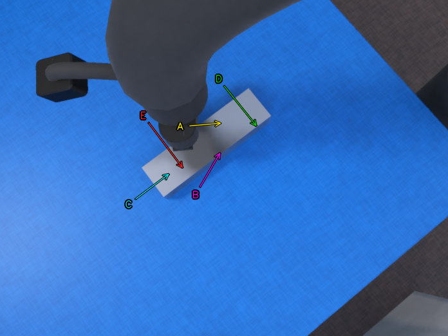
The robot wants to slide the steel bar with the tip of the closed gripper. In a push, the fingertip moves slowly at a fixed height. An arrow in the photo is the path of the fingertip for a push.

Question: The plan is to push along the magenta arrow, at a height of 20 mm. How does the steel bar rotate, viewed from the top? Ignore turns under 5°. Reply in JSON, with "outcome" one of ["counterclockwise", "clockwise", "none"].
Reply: {"outcome": "none"}
